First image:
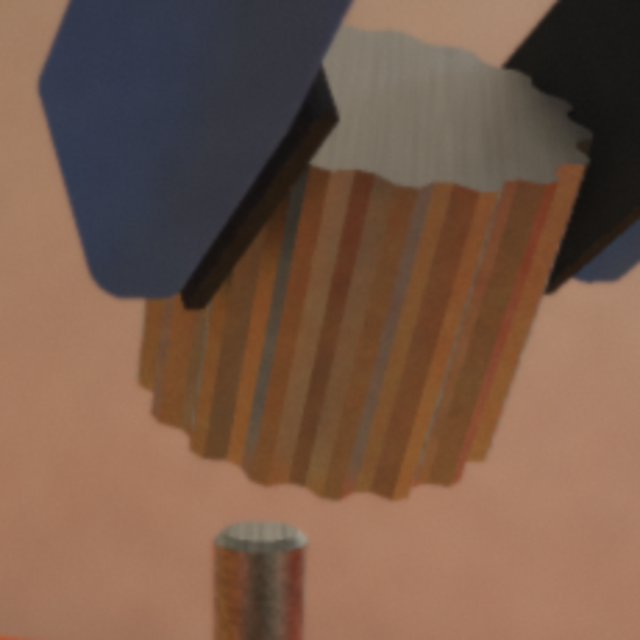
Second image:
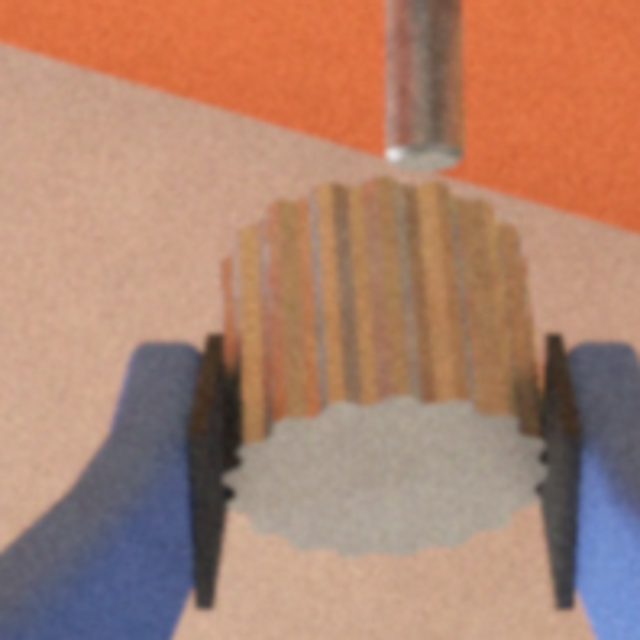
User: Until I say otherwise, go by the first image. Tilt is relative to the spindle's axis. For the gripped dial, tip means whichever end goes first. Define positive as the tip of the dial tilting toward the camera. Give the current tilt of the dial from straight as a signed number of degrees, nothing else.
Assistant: -21
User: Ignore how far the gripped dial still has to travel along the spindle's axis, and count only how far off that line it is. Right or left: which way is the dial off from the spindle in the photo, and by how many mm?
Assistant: Right, 4.5 mm
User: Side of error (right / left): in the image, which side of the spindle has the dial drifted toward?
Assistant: Right
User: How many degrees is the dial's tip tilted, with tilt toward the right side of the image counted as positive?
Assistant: -9°
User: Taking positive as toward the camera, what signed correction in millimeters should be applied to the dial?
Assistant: +3.0 mm
